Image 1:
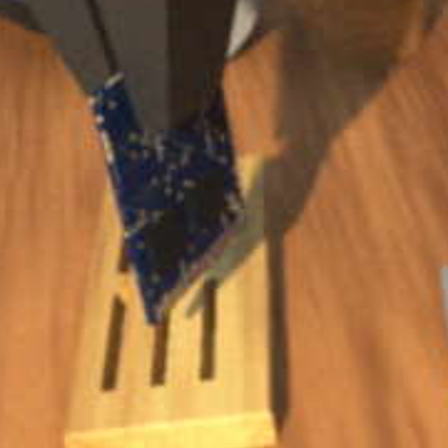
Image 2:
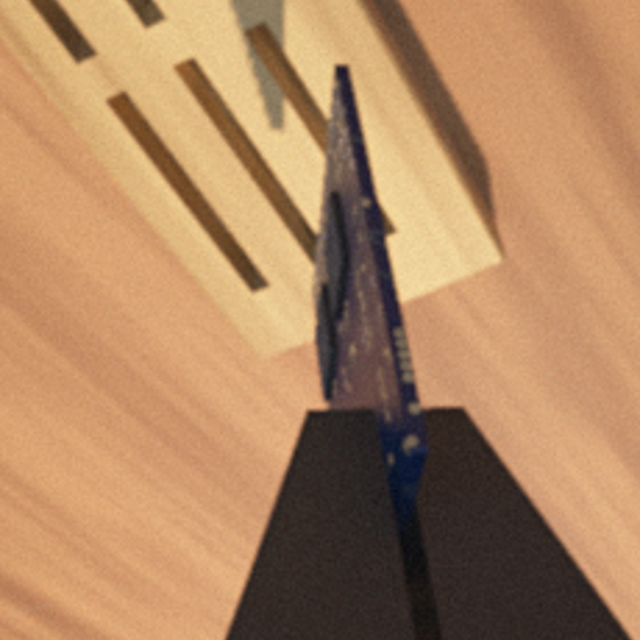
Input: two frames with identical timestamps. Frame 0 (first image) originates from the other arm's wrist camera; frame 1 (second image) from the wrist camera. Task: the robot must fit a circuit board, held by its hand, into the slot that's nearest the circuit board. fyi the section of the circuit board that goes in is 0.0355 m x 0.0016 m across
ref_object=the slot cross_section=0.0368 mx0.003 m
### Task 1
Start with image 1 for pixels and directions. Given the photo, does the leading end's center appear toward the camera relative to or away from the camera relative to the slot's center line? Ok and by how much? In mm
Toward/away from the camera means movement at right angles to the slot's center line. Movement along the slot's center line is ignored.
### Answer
away, 1.8 mm
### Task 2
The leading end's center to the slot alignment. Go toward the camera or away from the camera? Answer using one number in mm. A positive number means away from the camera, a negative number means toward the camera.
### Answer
-1.8
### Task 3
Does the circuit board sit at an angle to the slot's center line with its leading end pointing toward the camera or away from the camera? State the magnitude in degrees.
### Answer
away, 4.8 degrees
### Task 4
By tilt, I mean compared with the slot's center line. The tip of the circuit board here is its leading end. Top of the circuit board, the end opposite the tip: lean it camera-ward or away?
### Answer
Away
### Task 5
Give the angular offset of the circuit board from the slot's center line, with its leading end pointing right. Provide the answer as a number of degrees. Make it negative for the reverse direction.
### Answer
0.8
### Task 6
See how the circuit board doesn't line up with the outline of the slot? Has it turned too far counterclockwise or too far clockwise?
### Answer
clockwise
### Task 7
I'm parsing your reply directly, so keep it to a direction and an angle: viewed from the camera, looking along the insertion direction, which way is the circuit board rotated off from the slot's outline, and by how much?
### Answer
clockwise 30.3°
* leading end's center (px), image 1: [200, 273]
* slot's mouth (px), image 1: [208, 327]
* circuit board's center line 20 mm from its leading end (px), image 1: [181, 188]
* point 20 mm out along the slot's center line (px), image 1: [191, 241]
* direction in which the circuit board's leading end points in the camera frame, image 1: [0.03, 0.71, 0.70]
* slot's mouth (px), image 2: [326, 138]
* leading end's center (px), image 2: [328, 187]
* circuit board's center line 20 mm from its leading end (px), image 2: [351, 320]
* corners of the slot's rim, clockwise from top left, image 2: [242, 32], [265, 20], [398, 232], [378, 240]
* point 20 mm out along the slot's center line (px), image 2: [341, 247]
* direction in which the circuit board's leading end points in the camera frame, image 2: [-0.04, -0.68, 0.73]
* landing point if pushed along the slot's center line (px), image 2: [320, 127]
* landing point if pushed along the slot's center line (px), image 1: [209, 322]
